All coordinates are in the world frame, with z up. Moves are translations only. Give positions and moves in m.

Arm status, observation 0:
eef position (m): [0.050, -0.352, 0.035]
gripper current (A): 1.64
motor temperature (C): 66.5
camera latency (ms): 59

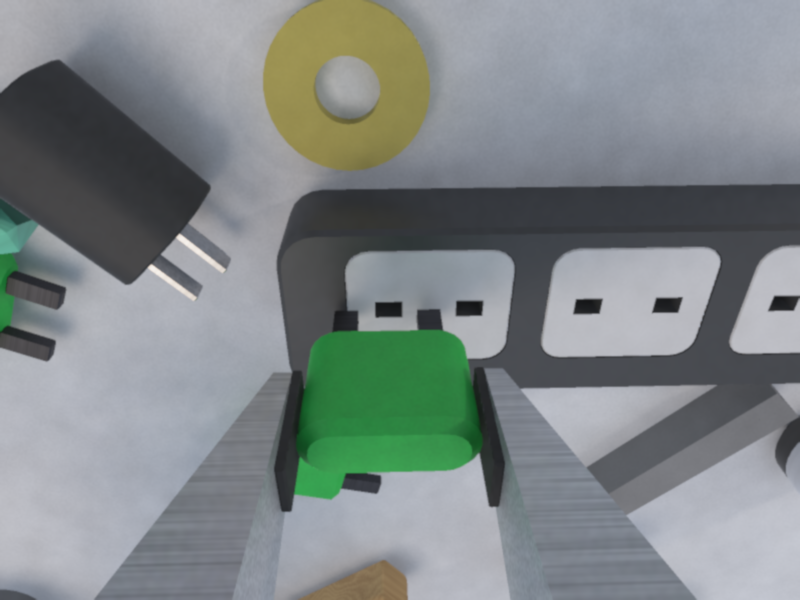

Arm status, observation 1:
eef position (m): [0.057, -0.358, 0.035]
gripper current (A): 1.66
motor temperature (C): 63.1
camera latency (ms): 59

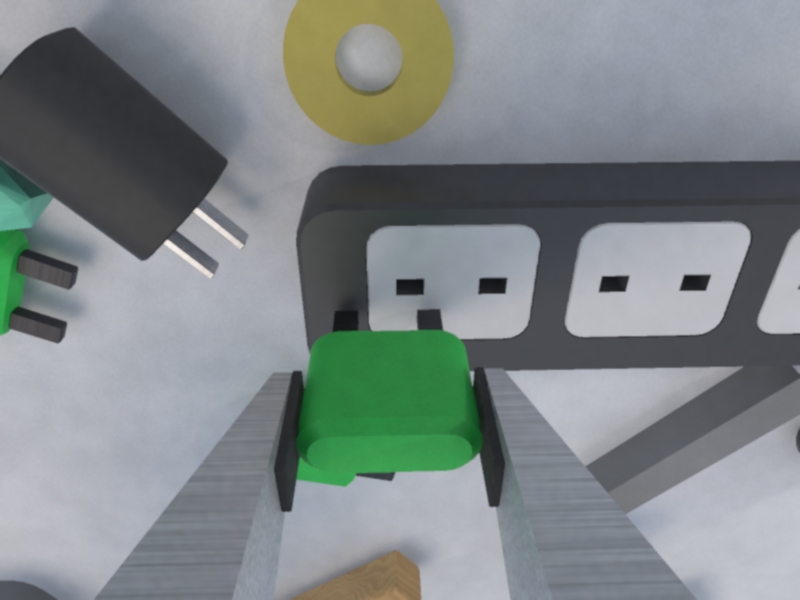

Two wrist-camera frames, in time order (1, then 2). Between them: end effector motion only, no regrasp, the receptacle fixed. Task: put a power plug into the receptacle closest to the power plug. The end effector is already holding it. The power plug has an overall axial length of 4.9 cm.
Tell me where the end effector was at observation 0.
[0.050, -0.352, 0.035]

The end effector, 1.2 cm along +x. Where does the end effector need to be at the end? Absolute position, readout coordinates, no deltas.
[0.069, -0.358, 0.035]
